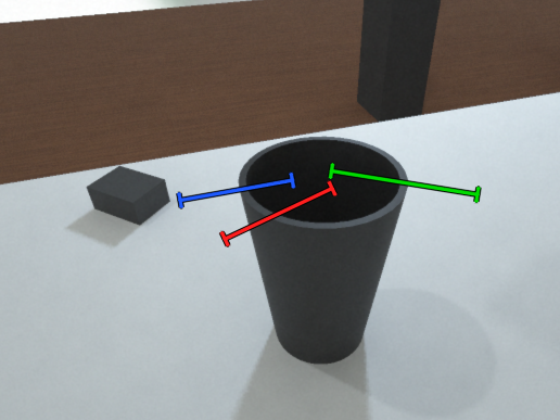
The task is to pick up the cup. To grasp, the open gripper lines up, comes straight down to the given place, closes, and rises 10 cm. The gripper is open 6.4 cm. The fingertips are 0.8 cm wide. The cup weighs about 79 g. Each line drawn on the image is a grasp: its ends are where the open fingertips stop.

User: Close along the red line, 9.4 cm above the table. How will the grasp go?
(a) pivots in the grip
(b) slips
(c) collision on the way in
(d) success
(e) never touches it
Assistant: d
